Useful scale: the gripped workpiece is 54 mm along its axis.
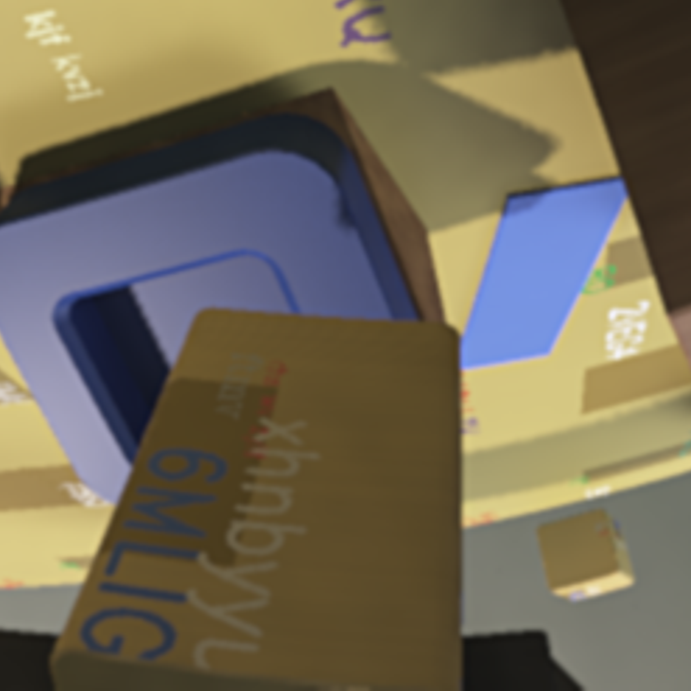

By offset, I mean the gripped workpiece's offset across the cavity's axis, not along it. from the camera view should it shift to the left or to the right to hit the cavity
to the left
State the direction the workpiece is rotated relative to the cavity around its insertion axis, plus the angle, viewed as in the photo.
clockwise, 21.8°
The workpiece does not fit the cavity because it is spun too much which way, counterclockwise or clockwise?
clockwise
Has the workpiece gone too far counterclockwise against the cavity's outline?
No
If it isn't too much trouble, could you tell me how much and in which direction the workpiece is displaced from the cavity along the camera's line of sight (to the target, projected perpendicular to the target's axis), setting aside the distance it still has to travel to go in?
18 mm toward the camera
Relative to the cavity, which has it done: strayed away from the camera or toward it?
toward
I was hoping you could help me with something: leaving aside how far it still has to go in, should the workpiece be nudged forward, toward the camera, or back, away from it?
back
